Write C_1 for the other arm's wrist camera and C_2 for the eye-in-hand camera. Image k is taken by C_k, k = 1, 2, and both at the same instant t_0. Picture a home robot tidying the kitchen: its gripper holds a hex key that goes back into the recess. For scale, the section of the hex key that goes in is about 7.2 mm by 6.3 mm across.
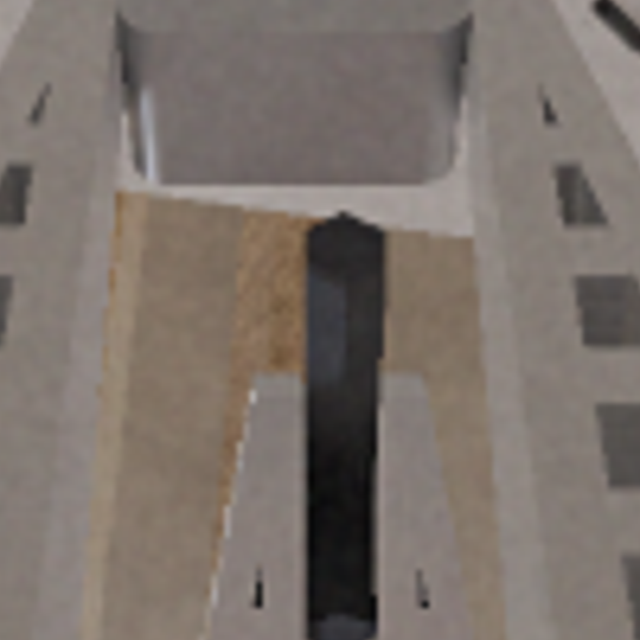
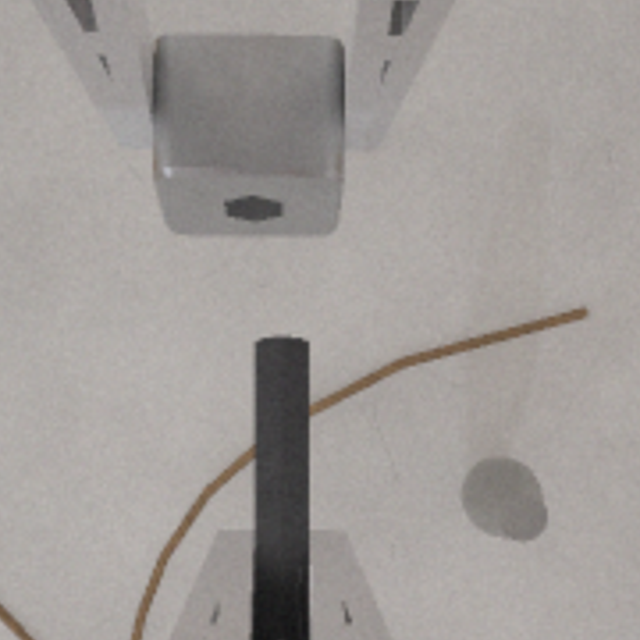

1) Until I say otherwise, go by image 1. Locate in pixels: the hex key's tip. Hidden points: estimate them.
(345, 247)
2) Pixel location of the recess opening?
(299, 81)
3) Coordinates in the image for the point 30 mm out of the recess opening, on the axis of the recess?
(298, 317)
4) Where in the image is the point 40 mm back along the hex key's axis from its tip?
(336, 499)
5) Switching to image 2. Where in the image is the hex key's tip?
(282, 343)
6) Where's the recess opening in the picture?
(253, 209)
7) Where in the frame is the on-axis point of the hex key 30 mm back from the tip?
(281, 602)
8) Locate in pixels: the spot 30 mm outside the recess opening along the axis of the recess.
(252, 459)
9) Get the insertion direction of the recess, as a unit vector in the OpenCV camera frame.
[0.00, -1.00, 0.07]
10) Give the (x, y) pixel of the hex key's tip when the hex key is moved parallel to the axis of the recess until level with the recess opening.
(283, 201)
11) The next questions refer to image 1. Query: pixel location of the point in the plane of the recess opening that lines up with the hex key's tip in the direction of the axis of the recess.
(350, 106)
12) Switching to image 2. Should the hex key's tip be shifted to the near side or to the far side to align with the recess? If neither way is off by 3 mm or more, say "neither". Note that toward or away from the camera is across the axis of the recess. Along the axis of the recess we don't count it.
neither
